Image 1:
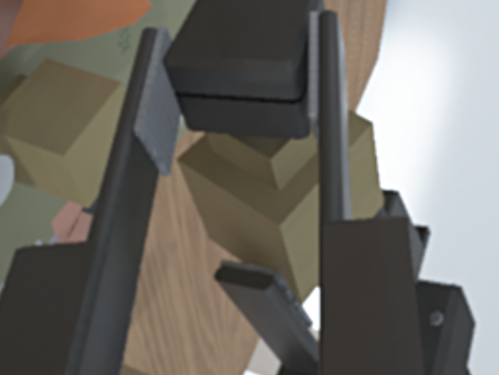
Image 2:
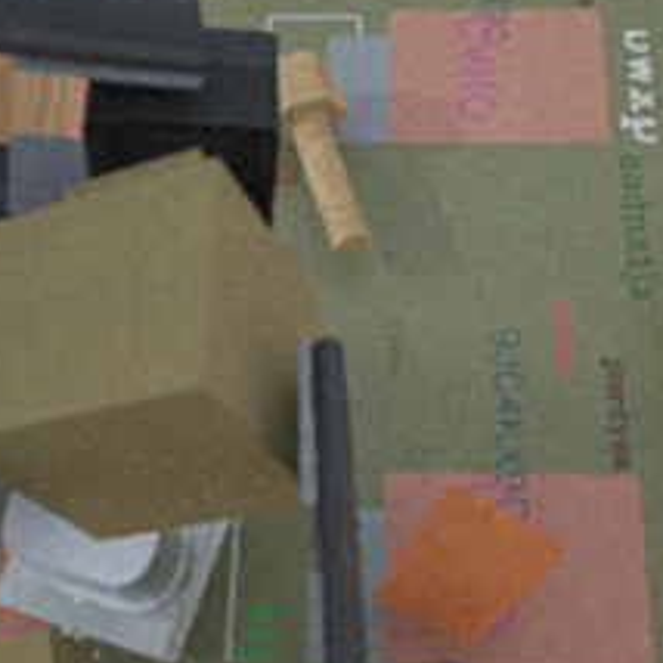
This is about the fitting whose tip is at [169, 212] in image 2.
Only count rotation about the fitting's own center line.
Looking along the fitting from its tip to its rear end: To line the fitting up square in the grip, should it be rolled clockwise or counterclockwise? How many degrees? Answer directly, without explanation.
counterclockwise, 17°
